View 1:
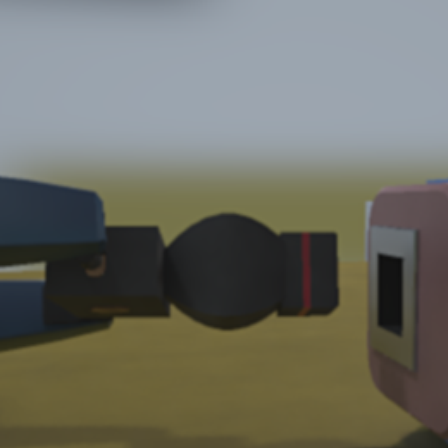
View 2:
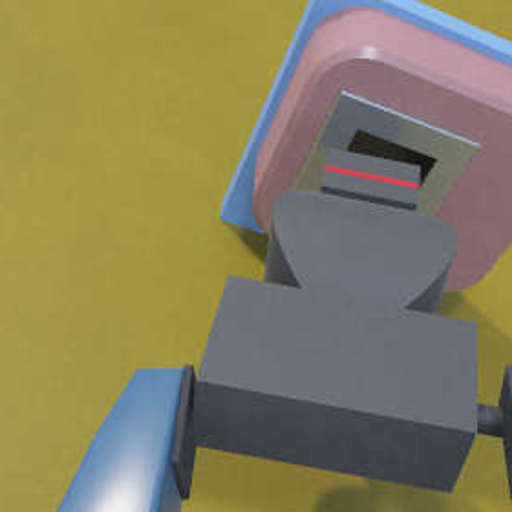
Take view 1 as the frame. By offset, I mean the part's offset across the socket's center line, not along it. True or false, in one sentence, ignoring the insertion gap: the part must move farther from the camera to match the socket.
False, it must not move farther from the camera.

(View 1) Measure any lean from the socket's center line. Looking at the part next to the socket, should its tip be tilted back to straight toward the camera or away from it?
Its tip should be tilted back away from the camera.

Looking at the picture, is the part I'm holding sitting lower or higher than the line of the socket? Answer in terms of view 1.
higher

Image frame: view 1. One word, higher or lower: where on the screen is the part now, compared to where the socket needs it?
higher
